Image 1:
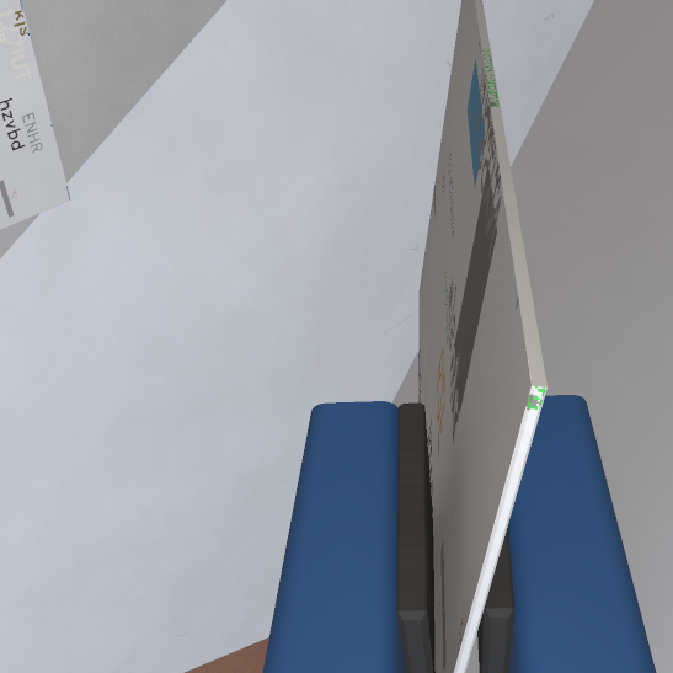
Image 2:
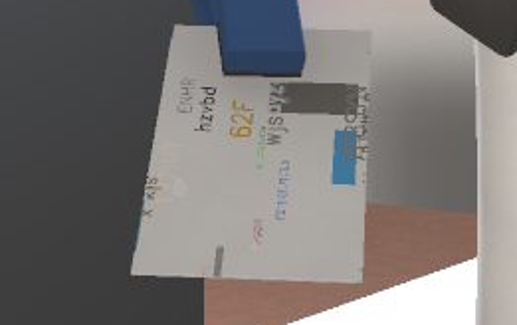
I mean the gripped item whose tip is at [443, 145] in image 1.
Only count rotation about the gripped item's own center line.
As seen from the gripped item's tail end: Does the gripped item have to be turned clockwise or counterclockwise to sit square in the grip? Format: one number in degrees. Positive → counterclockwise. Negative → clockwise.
9.5

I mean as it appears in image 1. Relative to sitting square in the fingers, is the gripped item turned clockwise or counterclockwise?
Clockwise

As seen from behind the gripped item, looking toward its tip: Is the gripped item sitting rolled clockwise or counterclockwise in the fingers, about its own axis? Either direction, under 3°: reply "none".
Clockwise

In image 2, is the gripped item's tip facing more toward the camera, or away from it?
Toward

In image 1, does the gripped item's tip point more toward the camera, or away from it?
Away
